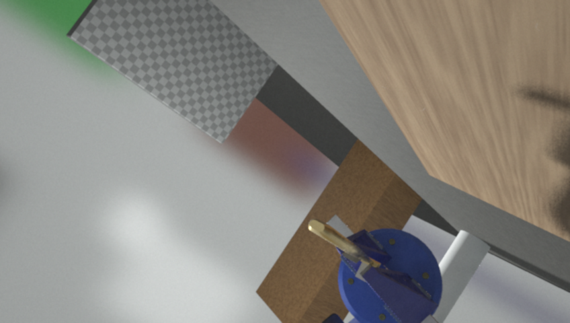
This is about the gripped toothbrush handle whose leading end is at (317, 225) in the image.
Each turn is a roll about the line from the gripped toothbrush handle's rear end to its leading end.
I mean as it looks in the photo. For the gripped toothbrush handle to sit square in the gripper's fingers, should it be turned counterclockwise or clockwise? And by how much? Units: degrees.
clockwise, 19°
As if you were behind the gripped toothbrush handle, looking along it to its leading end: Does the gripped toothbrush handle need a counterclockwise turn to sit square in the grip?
yes
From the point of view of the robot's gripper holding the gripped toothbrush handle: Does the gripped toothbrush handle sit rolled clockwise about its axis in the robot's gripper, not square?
yes
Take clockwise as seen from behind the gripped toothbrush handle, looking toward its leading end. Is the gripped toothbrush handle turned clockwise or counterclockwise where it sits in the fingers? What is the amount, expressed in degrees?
clockwise, 19°
